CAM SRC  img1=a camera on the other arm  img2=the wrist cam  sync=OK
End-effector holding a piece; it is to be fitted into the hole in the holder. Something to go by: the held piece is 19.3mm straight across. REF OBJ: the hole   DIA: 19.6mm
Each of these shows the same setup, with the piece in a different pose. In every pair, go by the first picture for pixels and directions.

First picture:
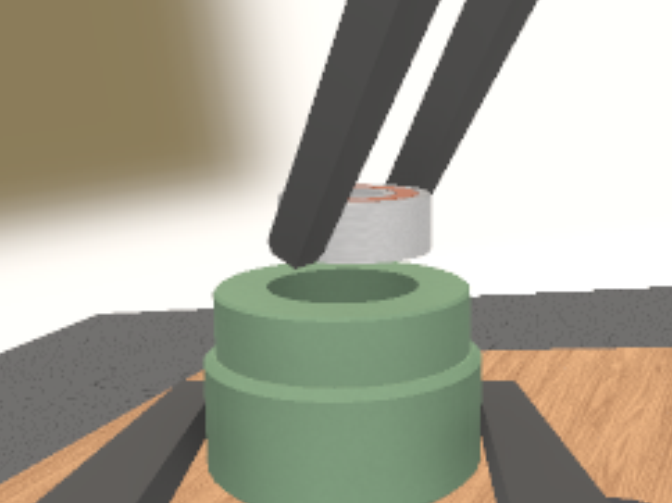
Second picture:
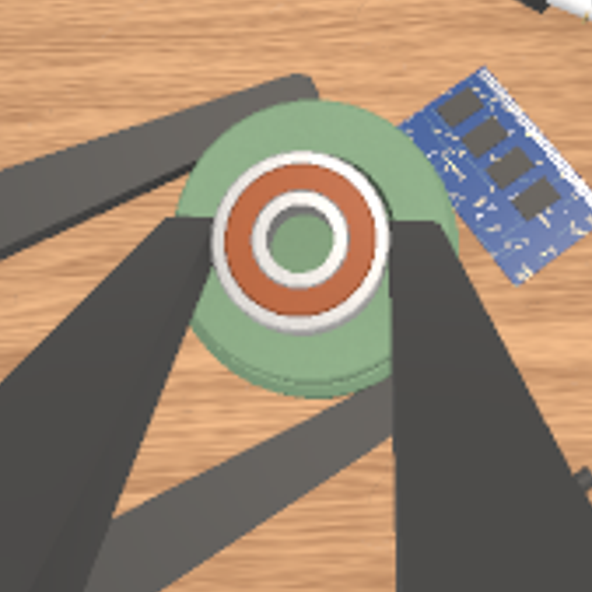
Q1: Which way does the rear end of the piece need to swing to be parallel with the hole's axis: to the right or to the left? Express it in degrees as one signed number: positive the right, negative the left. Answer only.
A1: 0
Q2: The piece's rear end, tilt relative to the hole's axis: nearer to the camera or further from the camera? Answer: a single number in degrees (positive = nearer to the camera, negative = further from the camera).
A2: 0
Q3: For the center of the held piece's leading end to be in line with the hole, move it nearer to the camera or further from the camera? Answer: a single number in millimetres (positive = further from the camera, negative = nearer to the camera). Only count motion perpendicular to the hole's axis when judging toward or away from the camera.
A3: 2
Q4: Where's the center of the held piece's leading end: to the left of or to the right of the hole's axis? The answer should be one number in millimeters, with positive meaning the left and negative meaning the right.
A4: -2
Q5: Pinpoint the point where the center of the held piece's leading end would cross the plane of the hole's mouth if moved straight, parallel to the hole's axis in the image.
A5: (355, 287)
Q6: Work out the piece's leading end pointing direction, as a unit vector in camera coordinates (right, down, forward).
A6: [0.00, 0.99, 0.17]

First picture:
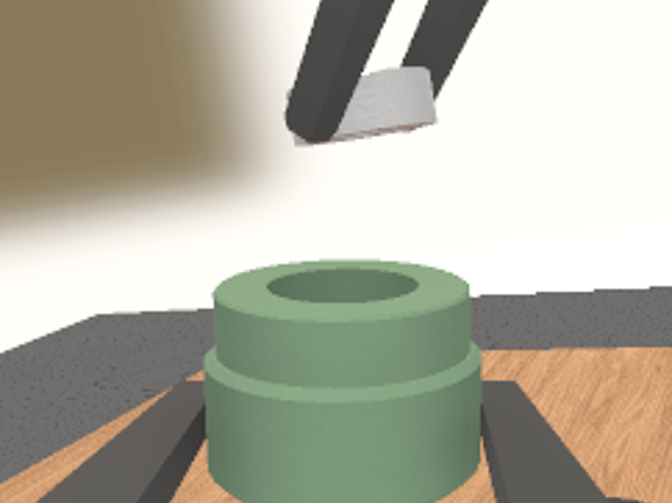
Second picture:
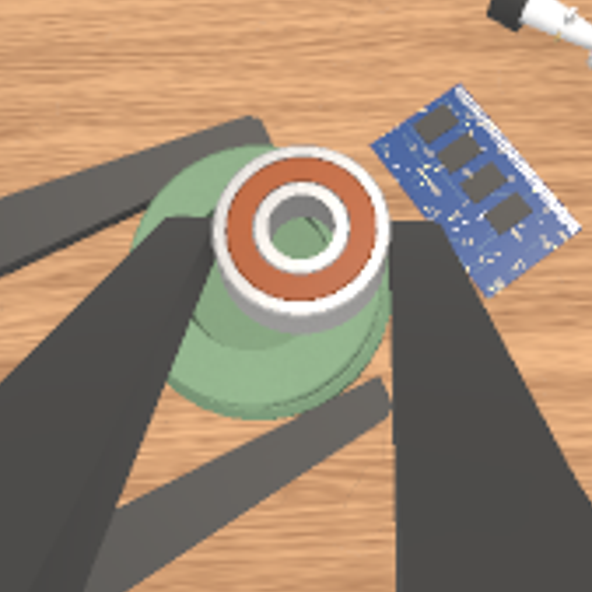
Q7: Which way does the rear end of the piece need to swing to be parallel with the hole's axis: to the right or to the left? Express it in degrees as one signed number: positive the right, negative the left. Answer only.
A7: 9
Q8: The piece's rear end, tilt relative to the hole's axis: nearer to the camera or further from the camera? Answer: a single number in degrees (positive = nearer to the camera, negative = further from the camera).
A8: -7
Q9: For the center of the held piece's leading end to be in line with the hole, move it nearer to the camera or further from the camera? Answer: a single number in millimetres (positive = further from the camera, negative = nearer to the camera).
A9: -6
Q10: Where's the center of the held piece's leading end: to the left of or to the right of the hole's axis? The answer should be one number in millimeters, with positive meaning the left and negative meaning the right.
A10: -3
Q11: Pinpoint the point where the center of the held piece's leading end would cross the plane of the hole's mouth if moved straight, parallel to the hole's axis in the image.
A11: (367, 273)
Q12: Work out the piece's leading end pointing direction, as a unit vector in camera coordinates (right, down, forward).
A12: [0.16, 0.98, 0.06]

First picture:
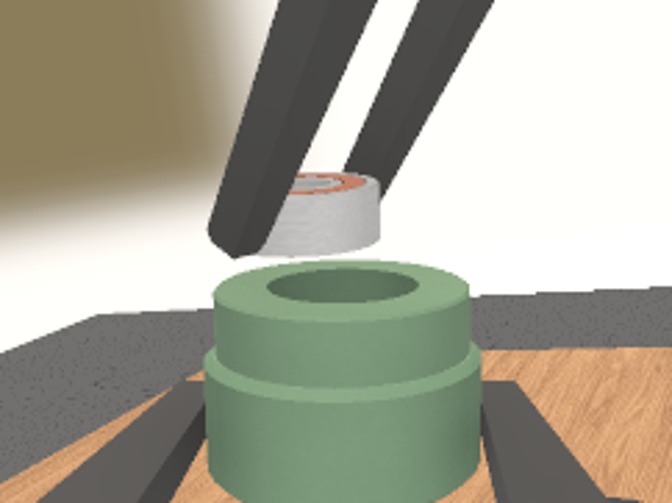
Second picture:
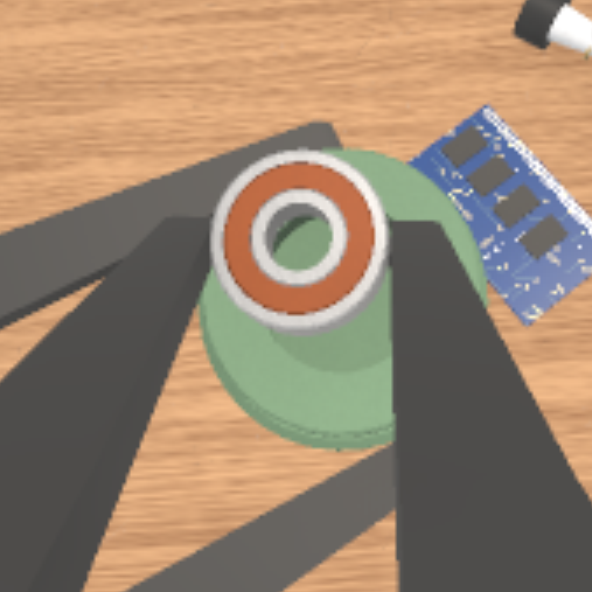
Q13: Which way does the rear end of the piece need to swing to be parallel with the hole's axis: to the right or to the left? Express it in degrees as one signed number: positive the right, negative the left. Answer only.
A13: 1
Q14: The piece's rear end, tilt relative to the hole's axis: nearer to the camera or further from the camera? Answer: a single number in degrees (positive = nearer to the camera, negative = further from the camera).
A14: 2
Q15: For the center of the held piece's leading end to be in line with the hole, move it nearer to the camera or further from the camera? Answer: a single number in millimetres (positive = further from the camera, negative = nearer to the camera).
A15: 2
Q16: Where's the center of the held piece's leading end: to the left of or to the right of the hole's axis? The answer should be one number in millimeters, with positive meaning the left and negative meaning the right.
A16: 5
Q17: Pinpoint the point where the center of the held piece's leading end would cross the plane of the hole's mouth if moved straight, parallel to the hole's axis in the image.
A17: (305, 288)
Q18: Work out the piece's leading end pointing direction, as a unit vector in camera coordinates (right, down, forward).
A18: [0.02, 0.98, 0.21]
